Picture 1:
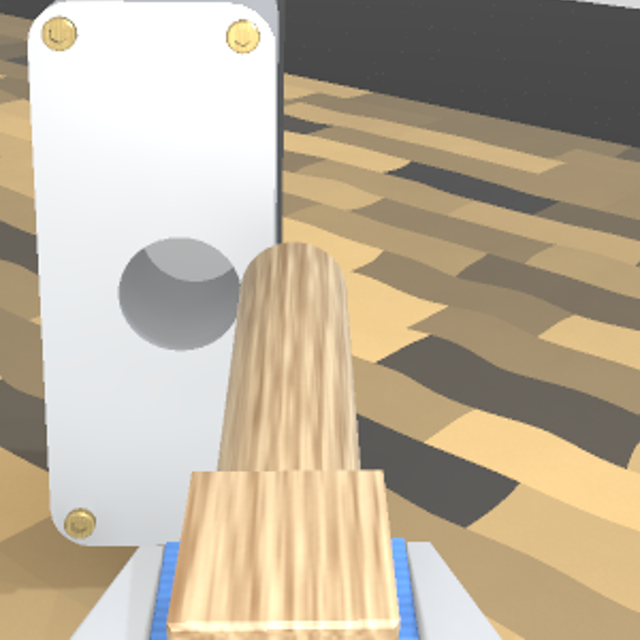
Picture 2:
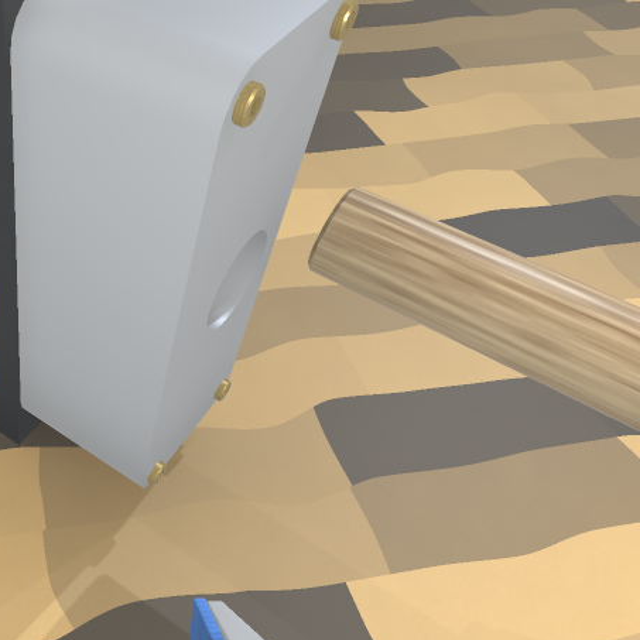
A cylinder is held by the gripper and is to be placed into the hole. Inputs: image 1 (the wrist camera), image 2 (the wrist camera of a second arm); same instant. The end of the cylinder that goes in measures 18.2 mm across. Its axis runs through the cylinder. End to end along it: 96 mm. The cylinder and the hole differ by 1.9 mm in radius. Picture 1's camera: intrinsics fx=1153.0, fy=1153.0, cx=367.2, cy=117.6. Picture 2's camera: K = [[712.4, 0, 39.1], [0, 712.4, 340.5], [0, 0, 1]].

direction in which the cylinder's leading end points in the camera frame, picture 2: [-0.77, -0.49, 0.40]
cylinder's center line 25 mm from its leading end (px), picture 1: (291, 358)
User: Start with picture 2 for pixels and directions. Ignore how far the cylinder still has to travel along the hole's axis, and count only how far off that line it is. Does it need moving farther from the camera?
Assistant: No.
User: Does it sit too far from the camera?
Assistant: Yes.
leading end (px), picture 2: (330, 227)
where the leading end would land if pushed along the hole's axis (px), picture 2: (290, 210)
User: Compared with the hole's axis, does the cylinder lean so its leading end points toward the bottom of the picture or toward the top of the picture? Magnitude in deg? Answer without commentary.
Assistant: 1° up
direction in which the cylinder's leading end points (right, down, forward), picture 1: [-0.05, -0.28, 0.96]
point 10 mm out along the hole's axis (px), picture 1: (174, 318)
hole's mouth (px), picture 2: (237, 281)
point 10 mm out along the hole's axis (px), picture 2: (284, 304)
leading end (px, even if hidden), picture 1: (293, 289)
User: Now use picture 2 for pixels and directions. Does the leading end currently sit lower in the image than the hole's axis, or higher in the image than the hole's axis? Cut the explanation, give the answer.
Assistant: higher
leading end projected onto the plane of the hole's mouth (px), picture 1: (293, 269)
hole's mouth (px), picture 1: (180, 294)
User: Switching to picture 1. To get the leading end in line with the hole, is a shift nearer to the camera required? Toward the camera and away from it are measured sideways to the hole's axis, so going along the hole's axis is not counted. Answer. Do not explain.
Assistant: no
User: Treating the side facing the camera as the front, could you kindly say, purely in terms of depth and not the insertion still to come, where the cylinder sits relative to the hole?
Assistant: In front of it
